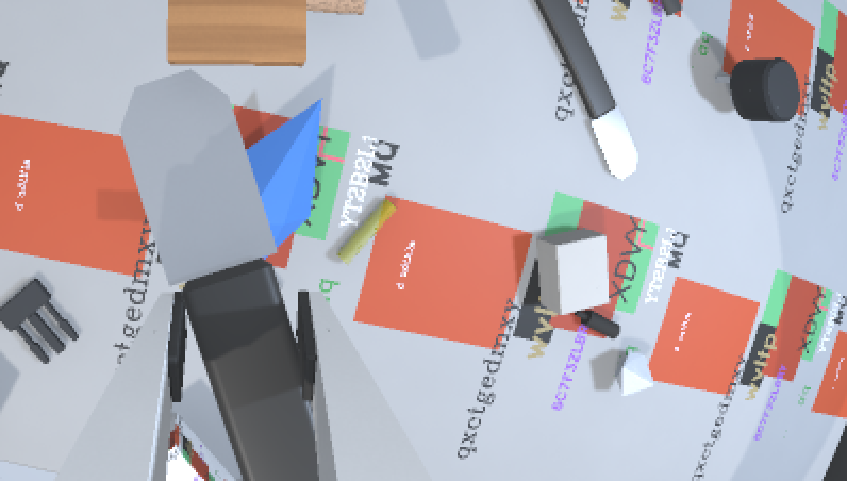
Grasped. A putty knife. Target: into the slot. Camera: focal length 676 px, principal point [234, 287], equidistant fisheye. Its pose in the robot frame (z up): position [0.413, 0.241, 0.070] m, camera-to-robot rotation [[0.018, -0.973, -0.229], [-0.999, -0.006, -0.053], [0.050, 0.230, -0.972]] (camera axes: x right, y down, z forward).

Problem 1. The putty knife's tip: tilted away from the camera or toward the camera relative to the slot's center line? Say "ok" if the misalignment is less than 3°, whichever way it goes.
ok
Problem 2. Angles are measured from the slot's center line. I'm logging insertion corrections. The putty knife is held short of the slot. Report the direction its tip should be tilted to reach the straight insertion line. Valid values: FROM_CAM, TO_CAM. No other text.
TO_CAM
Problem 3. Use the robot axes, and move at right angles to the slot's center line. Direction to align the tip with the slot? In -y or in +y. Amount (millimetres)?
-y, 15.2 mm
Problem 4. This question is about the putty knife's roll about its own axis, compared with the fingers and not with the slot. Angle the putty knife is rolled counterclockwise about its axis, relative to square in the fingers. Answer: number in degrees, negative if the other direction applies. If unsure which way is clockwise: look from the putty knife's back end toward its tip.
-2
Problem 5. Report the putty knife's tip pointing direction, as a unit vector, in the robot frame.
[0.94, 0.31, -0.13]
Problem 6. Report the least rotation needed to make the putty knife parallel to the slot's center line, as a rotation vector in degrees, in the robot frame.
[-2, -2, -18]
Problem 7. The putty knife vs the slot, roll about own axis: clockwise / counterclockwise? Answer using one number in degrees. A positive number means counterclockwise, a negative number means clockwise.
-2
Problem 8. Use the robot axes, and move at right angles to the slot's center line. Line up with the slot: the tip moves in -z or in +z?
+z
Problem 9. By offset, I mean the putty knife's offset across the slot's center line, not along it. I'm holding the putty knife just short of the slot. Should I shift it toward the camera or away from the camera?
I should shift it toward the camera.
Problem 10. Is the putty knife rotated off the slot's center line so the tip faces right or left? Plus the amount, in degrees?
Left, 18°
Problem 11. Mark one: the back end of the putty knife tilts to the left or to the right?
right
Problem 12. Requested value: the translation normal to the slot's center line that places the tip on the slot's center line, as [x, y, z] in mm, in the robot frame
[0.7, -15.2, 7.2]
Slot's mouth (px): [236, 63]
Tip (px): [162, 78]
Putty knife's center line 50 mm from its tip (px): [233, 301]
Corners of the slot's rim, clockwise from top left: [173, 61], [299, 63], [298, 65], [174, 64]
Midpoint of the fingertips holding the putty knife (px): [241, 312]
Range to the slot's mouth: 14.0 cm
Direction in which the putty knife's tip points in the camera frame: [-0.30, -0.95, -0.11]
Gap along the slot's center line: 2.0 mm
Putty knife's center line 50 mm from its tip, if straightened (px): [160, 311]
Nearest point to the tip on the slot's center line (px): [236, 72]
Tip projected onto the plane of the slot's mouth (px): [163, 69]
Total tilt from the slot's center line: 18°
